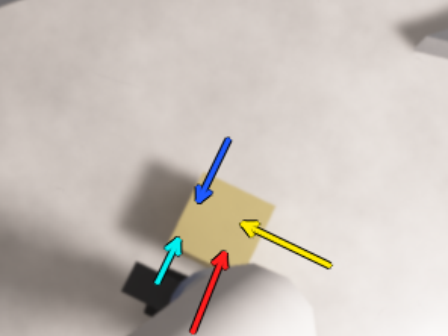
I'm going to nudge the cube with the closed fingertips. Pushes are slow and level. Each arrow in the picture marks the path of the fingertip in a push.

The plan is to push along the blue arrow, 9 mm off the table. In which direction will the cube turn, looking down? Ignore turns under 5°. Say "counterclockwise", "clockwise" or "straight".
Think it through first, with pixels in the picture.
The push goes from (228, 140) to (198, 200).
In the picture, it goes mostly down.
The center of mass is at (219, 228).
The push's line passes left of the center of mass.
Pushing down, left of the center of mass, turns it counterclockwise.
Answer: counterclockwise
